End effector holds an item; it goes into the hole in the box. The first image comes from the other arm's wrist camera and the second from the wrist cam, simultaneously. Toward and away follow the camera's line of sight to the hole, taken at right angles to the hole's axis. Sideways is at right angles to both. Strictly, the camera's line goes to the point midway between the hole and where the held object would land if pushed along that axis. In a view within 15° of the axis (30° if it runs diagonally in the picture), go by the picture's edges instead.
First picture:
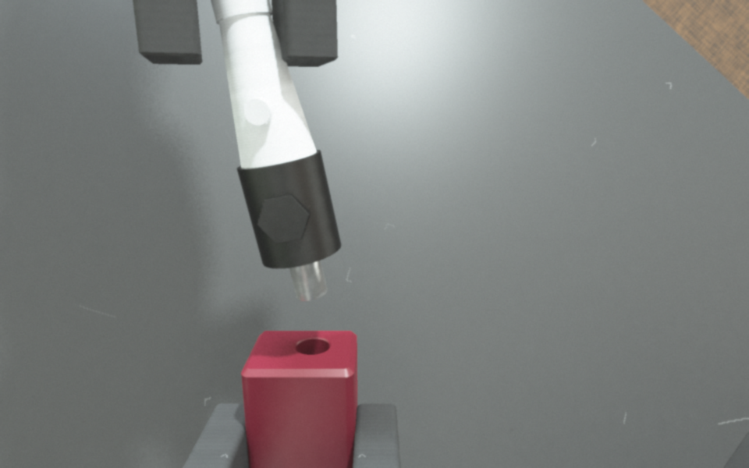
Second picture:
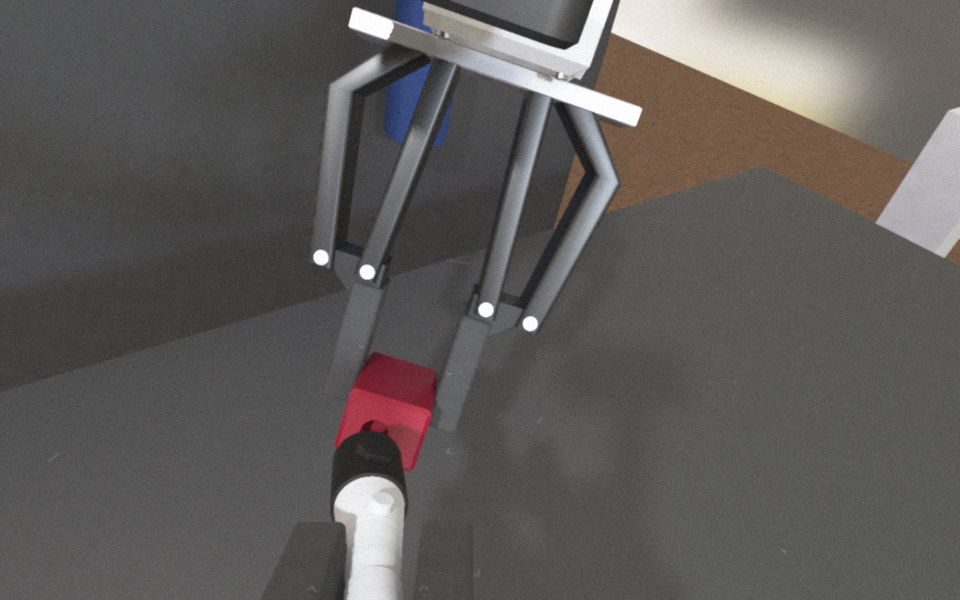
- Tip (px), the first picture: (312, 294)
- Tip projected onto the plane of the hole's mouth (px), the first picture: (314, 353)
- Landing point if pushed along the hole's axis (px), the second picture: (374, 421)
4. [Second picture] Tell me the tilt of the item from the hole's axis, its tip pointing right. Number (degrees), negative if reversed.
-11
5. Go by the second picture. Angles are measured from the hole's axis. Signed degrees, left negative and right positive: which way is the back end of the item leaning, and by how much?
+11°
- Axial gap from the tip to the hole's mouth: 15.6 mm
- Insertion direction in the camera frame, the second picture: [-0.01, -0.22, 0.98]
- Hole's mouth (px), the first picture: (312, 345)
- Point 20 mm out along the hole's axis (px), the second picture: (363, 463)
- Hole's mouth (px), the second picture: (373, 433)
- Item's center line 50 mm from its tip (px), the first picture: (258, 75)
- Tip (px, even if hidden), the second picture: (366, 443)
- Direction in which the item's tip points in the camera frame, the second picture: [-0.20, -0.25, 0.95]
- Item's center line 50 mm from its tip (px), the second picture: (371, 555)
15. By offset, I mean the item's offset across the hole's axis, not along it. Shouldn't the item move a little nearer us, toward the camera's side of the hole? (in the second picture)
No
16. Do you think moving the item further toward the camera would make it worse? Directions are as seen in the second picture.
Yes
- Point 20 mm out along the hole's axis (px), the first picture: (310, 270)
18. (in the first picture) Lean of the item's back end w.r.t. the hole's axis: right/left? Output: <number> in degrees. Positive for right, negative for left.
-11
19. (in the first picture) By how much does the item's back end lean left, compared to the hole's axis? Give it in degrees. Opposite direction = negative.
+11
